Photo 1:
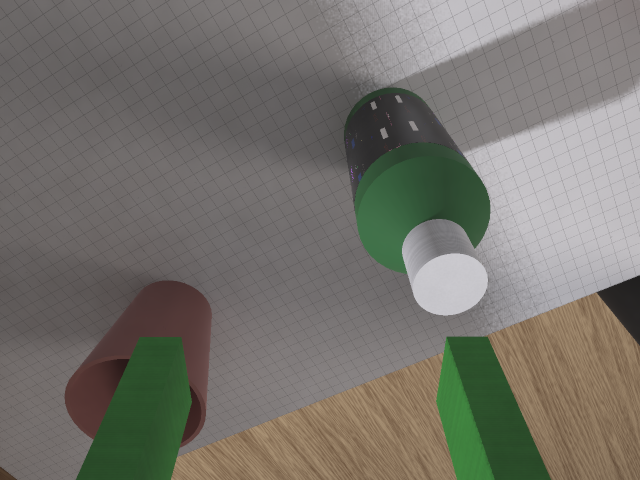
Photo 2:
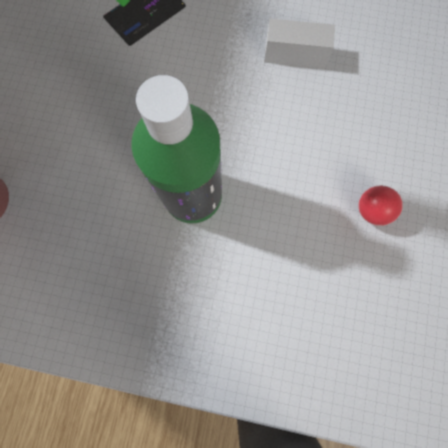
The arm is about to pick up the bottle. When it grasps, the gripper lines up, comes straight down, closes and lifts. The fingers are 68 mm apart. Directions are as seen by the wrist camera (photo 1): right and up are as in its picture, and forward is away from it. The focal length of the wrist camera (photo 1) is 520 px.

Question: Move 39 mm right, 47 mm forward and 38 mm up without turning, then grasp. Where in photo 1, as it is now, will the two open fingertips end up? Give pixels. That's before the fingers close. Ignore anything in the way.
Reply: [328, 231] and [517, 231]

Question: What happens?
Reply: A finger catches its edge, and pushes it aside.

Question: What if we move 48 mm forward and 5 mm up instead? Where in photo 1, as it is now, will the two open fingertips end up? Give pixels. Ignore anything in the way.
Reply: [221, 322] and [409, 322]

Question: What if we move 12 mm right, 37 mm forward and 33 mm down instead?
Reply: [251, 438] and [451, 437]
